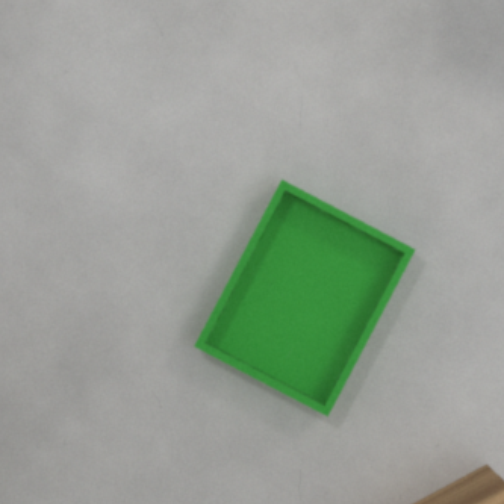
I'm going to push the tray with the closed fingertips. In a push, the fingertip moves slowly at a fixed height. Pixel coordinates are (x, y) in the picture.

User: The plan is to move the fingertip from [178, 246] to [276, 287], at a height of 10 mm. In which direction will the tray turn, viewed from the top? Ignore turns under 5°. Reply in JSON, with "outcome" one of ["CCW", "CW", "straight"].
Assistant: {"outcome": "straight"}
